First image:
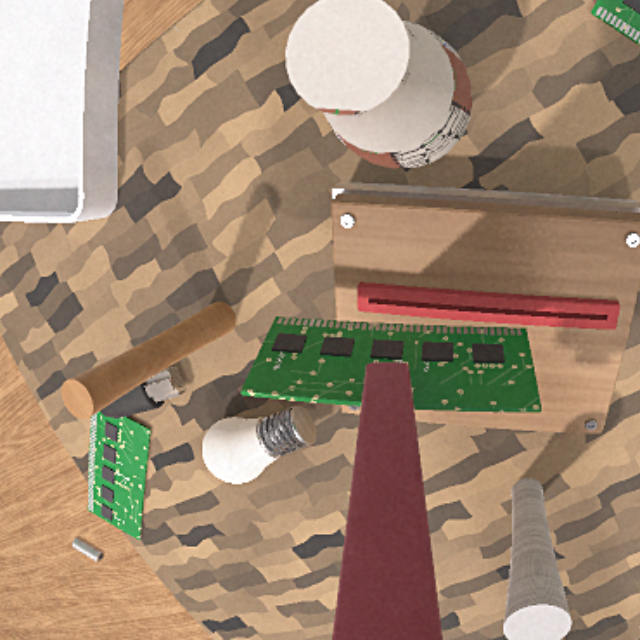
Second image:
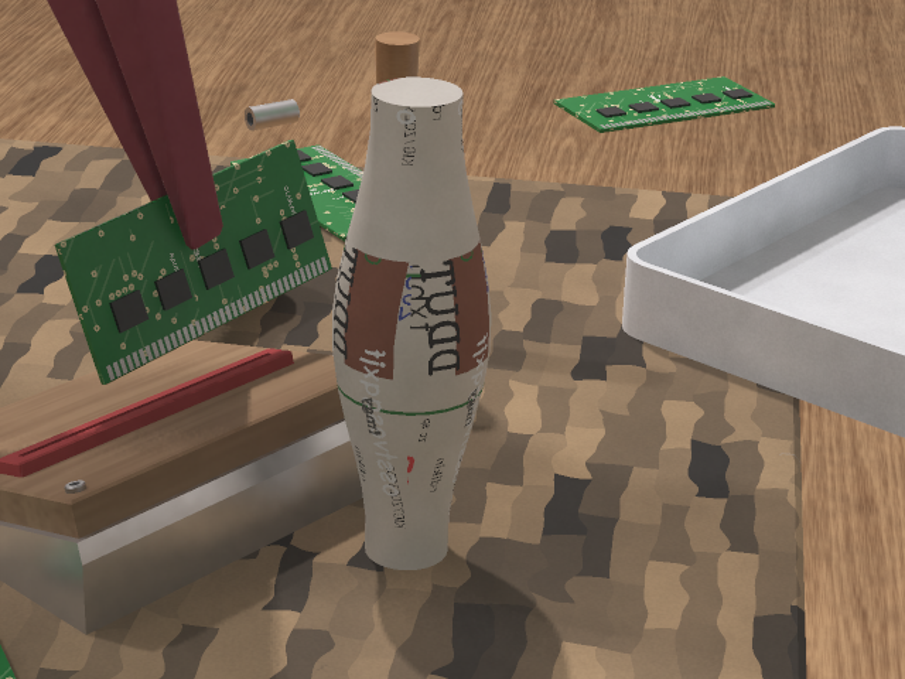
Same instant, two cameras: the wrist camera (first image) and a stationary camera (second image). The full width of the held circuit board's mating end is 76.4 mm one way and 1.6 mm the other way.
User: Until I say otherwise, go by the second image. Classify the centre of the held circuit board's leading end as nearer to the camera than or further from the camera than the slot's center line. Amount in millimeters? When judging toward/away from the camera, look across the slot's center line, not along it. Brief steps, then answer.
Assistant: The second image: leading end at (222, 324), slot at (151, 402)
The first image: leading end at (399, 325), slot at (488, 310)
Let g be the gap along the axis, d the offset away from the second image's camera, and s the offset to the right in the second image
s ≈ 20.5 mm
In the second image it looks 15.2 mm out along the axis: 0.96 g + 0.26 d - 0.01 s = 15.2
In the first image it looks -26.5 mm across the axis (right is positive): -0.64 d - 0.77 s = -26.5
Solving: g = 11.5 mm, d = 16.7 mm
Final answer: further, 16.7 mm

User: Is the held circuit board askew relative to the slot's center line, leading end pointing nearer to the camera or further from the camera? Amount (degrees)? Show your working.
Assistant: If it were straight, the held circuit board would be seen about 76° from end-on
It's seen about 76° from end-on
Its tail end leans 76 - 76 = 0°
Final answer: 0°

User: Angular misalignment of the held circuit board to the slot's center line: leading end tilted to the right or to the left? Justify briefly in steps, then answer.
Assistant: Leading end at (222, 324)
10 mm back along its center line: (210, 286)
If it were straight, that would be at (214, 285)
The difference has a component of 4.3 px to the left
At about 4.09 px/mm, that's 4.3 / 4.09 = 1.1 mm
Its tail end leans asin(1.1 / 10) = 6° that way, so its leading end points to the right
Final answer: right

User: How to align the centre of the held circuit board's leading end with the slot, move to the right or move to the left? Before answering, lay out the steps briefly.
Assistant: Leading end at (222, 324), slot at (151, 402)
Gap along the axis ≈ 11.3 mm
Pushed straight in, it lands at (231, 367)
Its miss has a component of 84.8 px to the right
Scale that way ≈ 4.13 px/mm
Offset = 84.8 / 4.13 = 20.5 mm
Final answer: left
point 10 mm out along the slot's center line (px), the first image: (487, 327)
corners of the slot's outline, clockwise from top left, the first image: (371, 298), (604, 314), (603, 320), (372, 303)
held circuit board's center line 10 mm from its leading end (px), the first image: (396, 345)
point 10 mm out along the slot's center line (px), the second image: (143, 362)
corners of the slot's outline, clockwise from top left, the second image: (22, 453), (263, 354), (268, 355), (27, 454)
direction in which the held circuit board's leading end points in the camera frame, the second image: [0.26, 0.93, 0.27]
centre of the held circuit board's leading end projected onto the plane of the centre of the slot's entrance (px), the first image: (404, 307)

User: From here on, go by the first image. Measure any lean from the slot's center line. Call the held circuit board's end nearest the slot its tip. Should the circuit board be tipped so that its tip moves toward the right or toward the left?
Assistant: Its tip should move toward the right.

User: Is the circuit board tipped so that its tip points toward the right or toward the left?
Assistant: Its tip points toward the left.

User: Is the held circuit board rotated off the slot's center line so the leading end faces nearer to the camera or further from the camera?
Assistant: nearer

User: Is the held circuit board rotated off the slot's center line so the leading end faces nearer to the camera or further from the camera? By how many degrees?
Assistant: nearer, 3°
